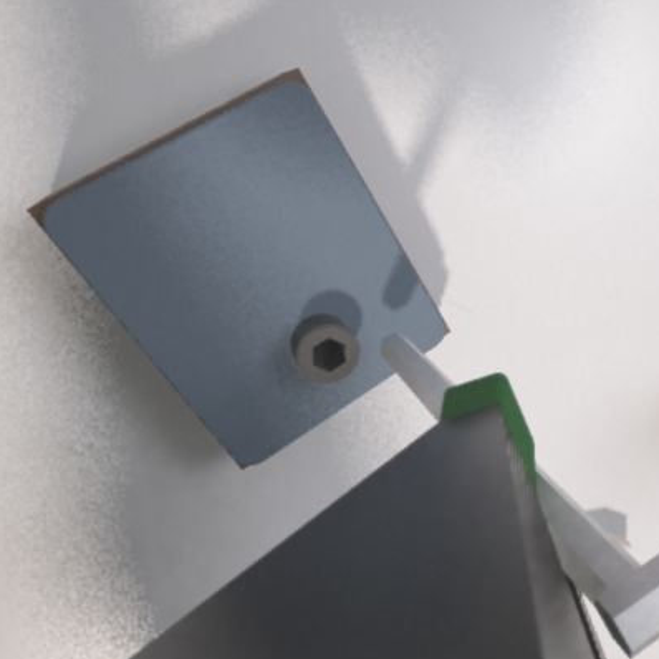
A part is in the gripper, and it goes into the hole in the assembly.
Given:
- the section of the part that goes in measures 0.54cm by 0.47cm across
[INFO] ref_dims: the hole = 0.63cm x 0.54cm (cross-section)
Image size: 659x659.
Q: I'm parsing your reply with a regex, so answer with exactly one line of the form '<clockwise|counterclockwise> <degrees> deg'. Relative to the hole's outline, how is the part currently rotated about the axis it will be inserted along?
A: clockwise 6 deg

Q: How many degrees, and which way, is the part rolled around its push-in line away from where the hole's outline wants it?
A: 6° clockwise.

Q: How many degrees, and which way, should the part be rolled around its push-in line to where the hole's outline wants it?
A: 6° counterclockwise.

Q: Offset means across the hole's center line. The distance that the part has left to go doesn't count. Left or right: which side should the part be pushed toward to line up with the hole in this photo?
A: left

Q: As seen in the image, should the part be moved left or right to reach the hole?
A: Left

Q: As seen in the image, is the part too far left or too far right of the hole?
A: Too far right

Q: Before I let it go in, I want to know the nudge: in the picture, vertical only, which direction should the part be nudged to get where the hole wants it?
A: Down
